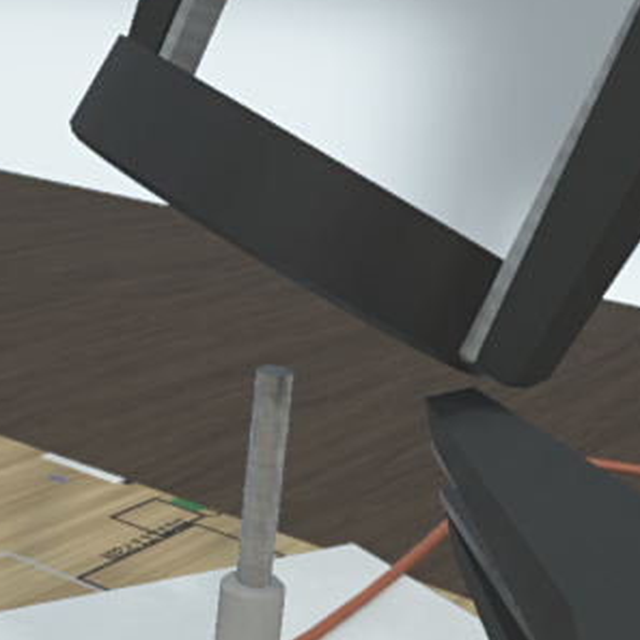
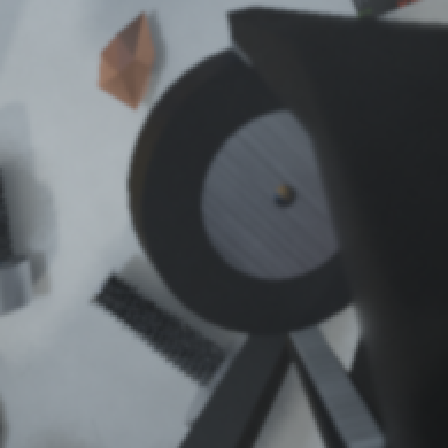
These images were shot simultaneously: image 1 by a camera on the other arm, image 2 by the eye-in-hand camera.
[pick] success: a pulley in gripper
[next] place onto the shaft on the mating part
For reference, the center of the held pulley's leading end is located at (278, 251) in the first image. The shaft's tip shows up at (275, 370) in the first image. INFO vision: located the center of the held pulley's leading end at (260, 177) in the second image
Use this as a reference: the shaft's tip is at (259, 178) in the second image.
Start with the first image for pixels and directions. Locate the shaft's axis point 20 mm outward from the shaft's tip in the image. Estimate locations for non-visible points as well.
(294, 187)
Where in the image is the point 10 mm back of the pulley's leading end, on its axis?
(327, 171)
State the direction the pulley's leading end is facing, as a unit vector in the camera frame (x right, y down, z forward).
[-0.51, 0.86, 0.10]
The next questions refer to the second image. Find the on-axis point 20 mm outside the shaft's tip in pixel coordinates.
(256, 195)
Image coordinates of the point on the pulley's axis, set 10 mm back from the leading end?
(282, 193)
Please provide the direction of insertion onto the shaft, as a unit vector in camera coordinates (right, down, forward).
[0.19, -0.02, 0.98]
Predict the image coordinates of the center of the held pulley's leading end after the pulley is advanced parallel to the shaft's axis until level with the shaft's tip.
(261, 168)
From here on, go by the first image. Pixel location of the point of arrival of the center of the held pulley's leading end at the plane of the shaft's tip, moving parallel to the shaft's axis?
(267, 364)
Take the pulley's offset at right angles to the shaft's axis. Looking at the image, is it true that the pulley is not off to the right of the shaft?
Yes
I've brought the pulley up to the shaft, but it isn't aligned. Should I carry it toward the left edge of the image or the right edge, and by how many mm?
The right edge, 0.9 mm
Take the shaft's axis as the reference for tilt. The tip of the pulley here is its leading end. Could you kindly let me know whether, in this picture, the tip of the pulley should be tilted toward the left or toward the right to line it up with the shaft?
The tip should be tilted toward the right.
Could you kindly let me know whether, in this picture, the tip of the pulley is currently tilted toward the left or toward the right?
The tip is tilted toward the left.
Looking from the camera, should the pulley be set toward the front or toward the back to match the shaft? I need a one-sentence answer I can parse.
It should be set toward the front.
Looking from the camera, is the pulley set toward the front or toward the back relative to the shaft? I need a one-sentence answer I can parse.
It is set toward the back.
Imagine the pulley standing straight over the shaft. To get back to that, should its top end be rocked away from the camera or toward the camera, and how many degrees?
Toward the camera, 7 degrees.
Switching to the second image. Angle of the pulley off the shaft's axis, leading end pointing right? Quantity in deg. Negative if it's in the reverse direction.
-24
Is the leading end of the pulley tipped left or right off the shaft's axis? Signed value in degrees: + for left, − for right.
24
